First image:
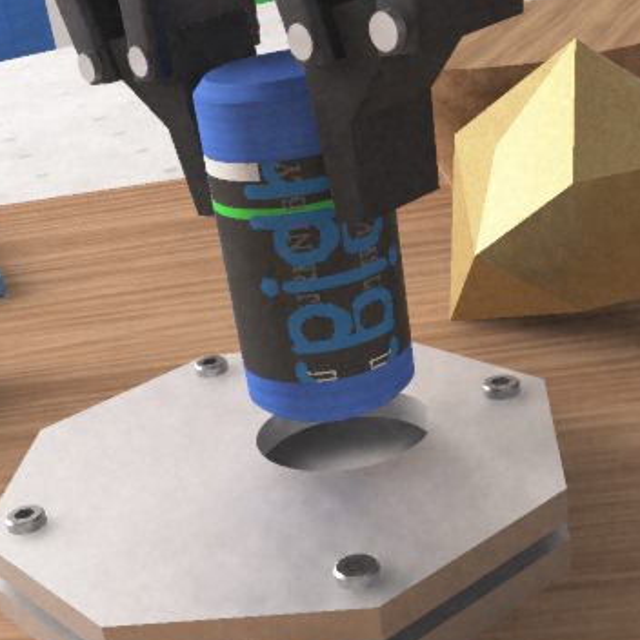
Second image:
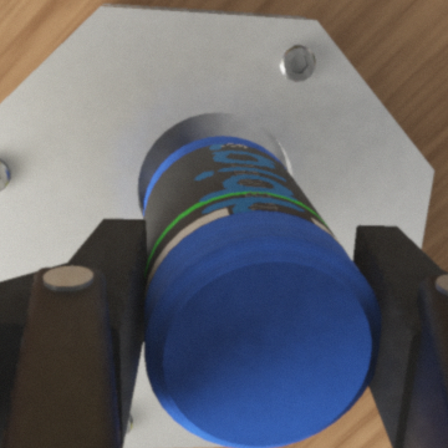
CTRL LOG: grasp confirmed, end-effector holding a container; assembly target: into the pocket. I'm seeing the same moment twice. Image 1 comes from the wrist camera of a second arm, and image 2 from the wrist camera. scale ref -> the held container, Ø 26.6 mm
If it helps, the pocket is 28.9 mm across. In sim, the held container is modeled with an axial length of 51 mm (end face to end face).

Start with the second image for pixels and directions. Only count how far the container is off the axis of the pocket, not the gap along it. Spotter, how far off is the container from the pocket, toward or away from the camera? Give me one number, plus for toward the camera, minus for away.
-0.9 mm
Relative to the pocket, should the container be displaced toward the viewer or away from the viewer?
Toward the viewer
